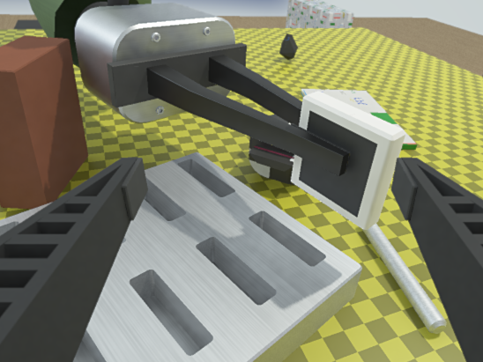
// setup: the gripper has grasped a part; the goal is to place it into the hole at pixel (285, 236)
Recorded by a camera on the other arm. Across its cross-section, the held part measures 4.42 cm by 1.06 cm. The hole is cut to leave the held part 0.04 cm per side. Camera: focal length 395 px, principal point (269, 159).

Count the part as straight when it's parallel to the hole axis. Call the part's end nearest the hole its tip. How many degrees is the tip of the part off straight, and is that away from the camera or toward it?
2.4°, away from the camera
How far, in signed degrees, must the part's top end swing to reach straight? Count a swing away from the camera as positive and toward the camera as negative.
+2.4°
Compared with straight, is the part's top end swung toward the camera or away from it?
The top end is swung toward the camera.
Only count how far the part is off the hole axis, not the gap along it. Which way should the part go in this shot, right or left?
It should go left.
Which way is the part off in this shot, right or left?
It's off to the right.
